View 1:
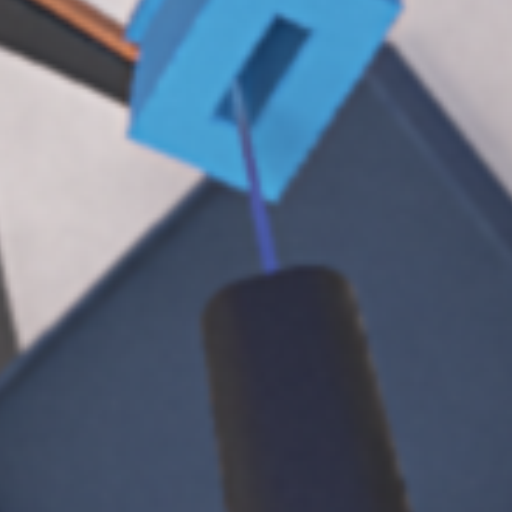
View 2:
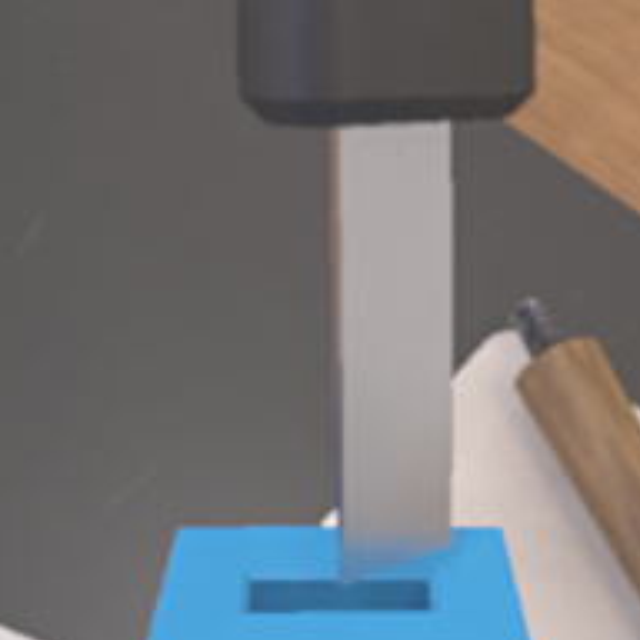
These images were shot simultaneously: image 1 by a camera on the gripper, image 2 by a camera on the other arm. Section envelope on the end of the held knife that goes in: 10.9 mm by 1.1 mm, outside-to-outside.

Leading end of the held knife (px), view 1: [241, 119]
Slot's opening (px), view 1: [262, 76]
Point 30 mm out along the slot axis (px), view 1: [259, 259]
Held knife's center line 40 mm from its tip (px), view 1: [298, 407]
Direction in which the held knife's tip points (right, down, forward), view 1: [-0.22, -0.53, 0.82]
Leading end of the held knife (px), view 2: [397, 563]
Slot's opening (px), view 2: [339, 589]
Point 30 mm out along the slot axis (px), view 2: [342, 215]
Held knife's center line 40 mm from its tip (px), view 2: [391, 43]
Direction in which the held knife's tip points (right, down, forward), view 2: [0.01, 1.00, 0.03]
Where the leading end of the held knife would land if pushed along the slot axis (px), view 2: [396, 590]
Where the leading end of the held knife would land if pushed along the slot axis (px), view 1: [242, 107]
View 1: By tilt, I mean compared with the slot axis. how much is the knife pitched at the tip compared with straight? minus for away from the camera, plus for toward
+3°
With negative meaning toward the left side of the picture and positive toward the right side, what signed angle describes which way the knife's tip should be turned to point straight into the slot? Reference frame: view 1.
+8°
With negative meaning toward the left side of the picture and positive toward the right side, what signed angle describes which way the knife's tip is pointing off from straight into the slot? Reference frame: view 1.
-8°
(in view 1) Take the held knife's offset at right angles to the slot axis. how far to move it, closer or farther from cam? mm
closer, 4 mm
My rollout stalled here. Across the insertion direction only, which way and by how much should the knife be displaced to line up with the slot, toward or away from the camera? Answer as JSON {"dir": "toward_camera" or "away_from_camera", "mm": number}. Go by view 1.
{"dir": "toward_camera", "mm": 4}
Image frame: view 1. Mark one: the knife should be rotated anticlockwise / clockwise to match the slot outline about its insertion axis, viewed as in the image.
clockwise
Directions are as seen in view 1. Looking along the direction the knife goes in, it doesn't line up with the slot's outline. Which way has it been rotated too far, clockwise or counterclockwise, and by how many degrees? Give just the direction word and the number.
counterclockwise 37
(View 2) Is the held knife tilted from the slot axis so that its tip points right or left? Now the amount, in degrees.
Right, 1°
